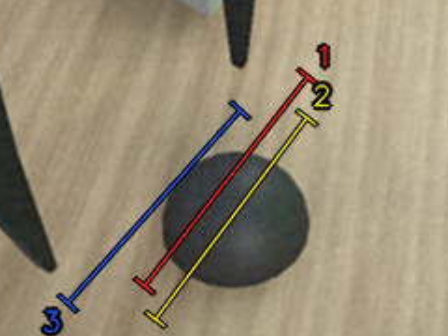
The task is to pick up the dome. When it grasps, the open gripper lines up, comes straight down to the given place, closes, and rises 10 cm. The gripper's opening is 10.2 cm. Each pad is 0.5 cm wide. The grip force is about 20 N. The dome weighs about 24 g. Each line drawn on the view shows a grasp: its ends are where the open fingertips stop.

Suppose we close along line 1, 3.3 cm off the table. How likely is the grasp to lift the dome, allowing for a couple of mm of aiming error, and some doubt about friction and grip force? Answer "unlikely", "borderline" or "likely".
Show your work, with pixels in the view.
Open fingertips: [144, 285] and [307, 76]
Way in: clear.
Between the pads: nothing. They close 0.6 cm short of it.
Answer: unlikely
